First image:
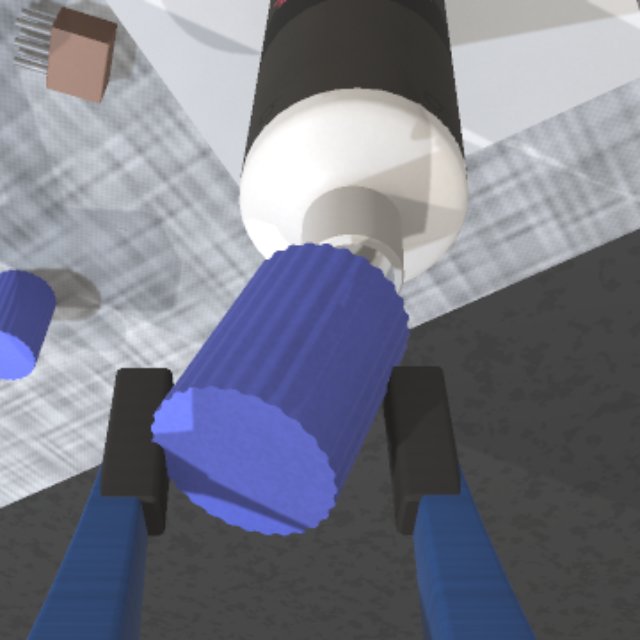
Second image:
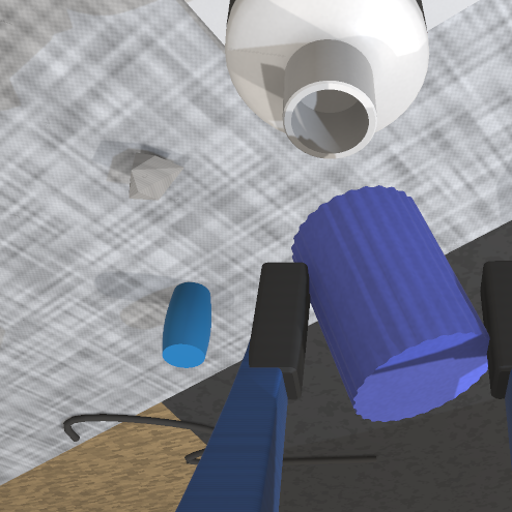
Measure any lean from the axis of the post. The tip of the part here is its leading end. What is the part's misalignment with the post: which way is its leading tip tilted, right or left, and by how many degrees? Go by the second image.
Left, 17.8 degrees

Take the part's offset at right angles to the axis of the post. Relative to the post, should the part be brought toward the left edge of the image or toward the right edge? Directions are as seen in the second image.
It should be brought toward the left edge.

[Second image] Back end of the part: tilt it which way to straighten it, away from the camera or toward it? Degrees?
Toward the camera, 4.4°

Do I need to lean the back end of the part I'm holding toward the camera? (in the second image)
Yes.

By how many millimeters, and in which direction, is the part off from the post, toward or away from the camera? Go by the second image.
8.6 mm away from the camera

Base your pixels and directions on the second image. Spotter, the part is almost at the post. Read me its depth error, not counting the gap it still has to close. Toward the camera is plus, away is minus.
-8.6 mm
